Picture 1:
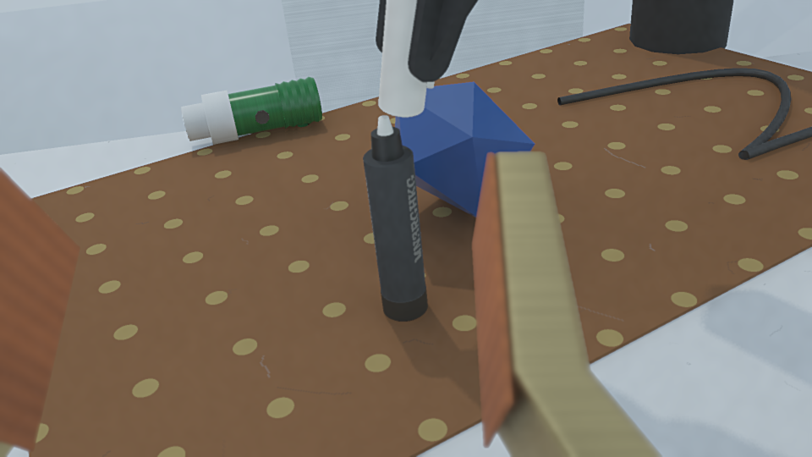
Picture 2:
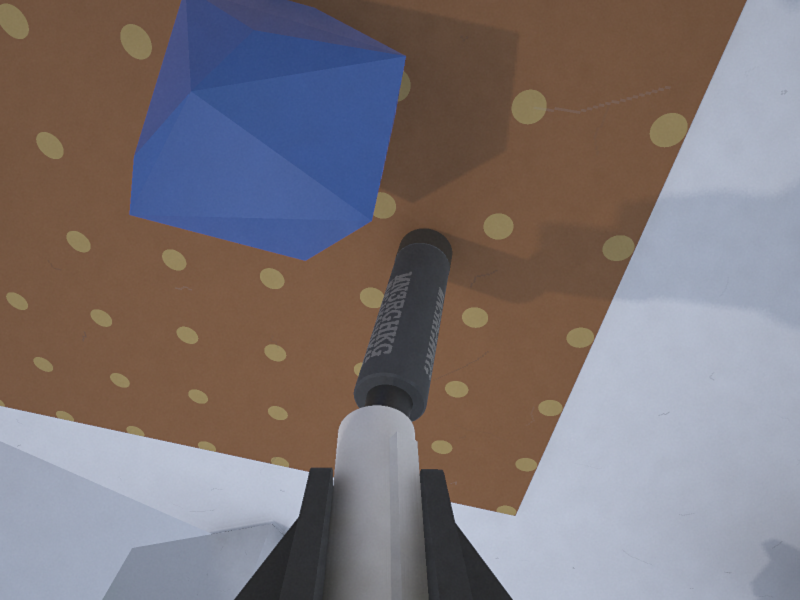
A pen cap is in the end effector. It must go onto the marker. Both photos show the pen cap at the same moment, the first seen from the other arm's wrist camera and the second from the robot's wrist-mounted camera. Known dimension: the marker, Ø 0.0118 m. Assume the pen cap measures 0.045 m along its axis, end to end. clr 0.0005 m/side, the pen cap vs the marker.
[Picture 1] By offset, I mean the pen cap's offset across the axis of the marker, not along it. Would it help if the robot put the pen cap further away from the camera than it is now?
No
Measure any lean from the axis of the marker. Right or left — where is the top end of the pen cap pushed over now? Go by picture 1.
It is pushed over to the right.
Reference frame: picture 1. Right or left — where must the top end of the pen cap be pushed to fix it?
It must be pushed to the left.
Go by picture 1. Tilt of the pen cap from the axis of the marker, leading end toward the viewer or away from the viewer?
Away
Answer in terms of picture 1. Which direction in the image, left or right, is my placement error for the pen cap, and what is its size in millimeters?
Right, 6.7 mm
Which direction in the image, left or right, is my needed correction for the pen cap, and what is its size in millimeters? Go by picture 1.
Left, 6.7 mm
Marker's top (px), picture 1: [383, 117]
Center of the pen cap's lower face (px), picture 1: [401, 106]
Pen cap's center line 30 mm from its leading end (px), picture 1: [409, 25]
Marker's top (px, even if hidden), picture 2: [378, 448]
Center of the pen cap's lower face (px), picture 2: [376, 433]
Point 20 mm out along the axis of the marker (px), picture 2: [358, 530]
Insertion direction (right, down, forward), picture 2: [0.16, -0.59, 0.79]
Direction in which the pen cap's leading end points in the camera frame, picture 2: [-0.03, -0.53, 0.85]
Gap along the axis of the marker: 1.8 mm
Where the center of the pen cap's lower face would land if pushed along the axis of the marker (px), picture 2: [378, 426]
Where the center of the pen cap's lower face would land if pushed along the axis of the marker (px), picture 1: [401, 111]
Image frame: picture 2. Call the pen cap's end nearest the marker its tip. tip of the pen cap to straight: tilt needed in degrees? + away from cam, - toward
-7°
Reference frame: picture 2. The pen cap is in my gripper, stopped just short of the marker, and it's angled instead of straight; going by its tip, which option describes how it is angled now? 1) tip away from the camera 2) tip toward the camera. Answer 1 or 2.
1
